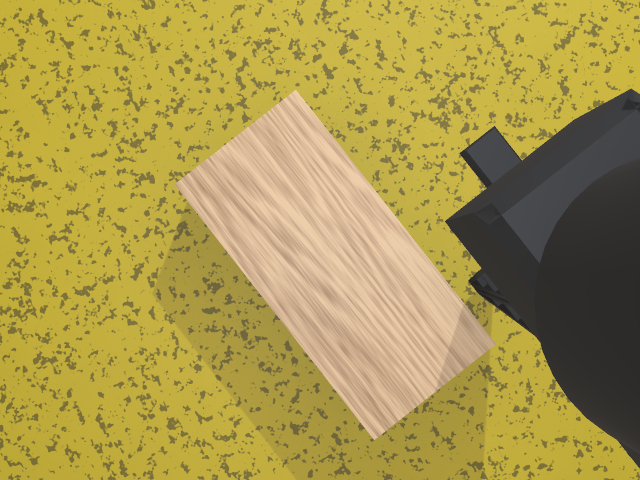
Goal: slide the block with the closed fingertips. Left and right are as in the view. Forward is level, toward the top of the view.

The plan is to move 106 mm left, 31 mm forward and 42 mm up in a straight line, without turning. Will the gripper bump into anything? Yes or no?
Yes
